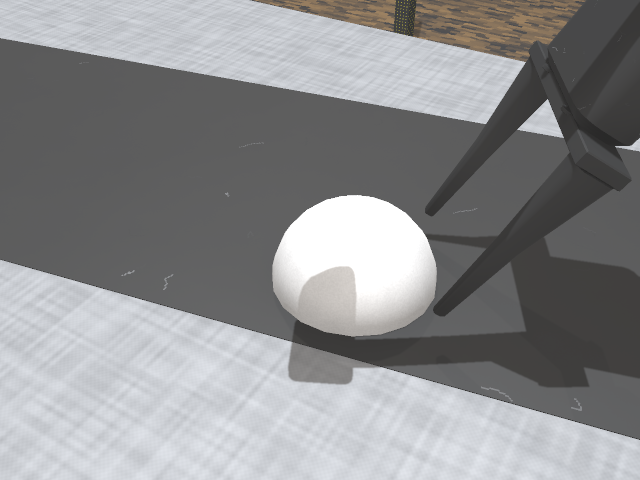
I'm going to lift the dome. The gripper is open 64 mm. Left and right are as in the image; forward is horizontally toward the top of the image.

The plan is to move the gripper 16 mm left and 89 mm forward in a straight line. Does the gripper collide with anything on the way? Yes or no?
Yes
